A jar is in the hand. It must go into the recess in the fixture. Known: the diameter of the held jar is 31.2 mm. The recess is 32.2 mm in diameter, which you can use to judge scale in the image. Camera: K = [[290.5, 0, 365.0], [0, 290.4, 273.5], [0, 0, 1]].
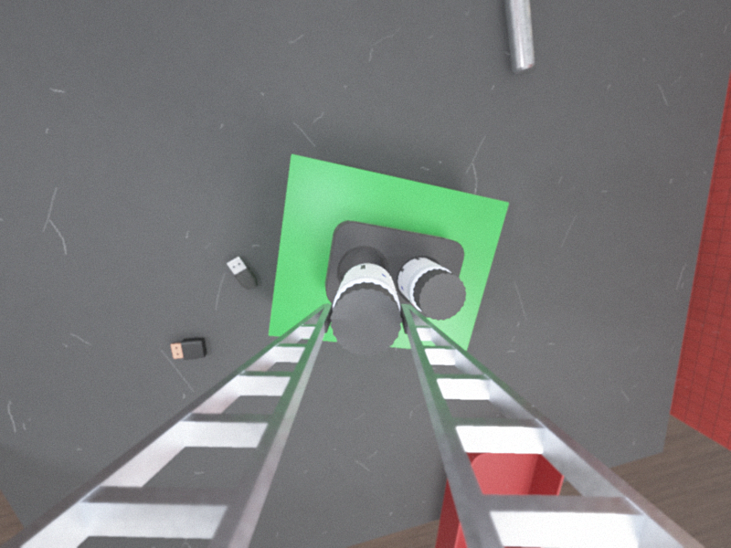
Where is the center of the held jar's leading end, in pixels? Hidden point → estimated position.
(367, 288)
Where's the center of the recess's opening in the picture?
(363, 272)
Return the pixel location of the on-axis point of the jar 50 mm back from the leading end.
(366, 319)
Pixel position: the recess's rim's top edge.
(363, 248)
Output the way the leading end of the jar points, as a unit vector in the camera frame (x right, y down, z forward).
[0.02, -0.22, 0.98]
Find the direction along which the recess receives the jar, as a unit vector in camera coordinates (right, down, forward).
[-0.17, -0.24, 0.95]
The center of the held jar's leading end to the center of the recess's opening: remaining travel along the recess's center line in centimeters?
2.75 cm
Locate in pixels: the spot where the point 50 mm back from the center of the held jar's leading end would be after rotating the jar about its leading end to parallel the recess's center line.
(388, 322)
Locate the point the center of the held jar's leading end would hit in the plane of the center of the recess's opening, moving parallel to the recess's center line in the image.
(360, 276)
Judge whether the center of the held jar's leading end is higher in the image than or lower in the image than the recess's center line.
lower
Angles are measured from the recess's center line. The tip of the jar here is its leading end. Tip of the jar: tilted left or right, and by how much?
Right by 11°
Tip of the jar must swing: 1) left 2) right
1
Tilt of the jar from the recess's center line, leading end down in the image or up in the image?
down
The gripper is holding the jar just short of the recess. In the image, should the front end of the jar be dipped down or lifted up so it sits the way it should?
up
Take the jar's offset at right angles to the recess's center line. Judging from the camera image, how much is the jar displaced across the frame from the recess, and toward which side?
2.2 mm toward the left
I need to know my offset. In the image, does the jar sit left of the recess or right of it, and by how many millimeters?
Left of it, 2.2 mm
